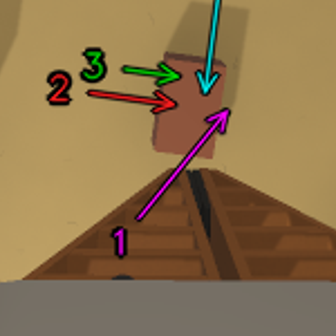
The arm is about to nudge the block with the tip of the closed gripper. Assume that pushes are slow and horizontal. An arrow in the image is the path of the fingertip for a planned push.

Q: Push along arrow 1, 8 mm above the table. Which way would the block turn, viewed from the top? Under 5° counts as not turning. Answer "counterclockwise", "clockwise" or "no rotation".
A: counterclockwise
